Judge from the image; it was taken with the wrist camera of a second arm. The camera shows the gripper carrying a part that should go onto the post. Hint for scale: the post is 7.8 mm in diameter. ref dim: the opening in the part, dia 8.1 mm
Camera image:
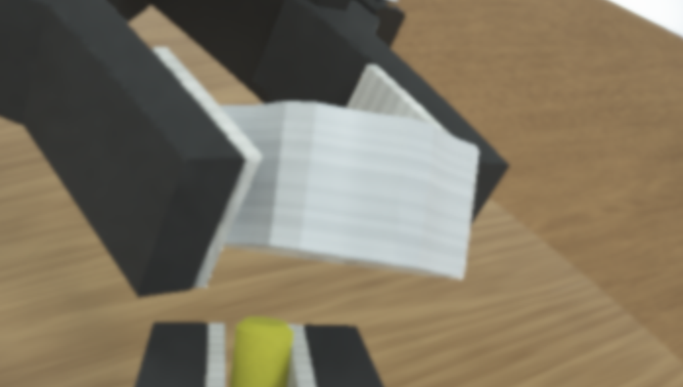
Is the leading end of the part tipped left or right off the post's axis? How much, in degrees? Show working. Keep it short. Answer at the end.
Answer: Leading end at (326, 259)
10 mm back along its center line: (335, 184)
If it were straight, that would be at (335, 183)
The difference has a component of 1.3 px right
At about 7.68 px/mm, that's 1.3 / 7.68 = 0.2 mm
Its rear end leans asin(0.2 / 10) = 1° that way, so its leading end points left
So: left, 1°

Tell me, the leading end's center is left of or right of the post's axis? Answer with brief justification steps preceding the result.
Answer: Leading end at (326, 259), post at (265, 321)
Gap along the axis ≈ 9.1 mm
Pushed straight on, it lands at (318, 326)
Its miss has a component of 53.2 px right
Scale that way ≈ 7.52 px/mm
Offset = 53.2 / 7.52 = 7.1 mm
So: right

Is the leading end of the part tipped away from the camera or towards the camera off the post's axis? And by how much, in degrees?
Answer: towards, 8°
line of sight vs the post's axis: 79°
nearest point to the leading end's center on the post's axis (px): (272, 253)
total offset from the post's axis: 7.2 mm
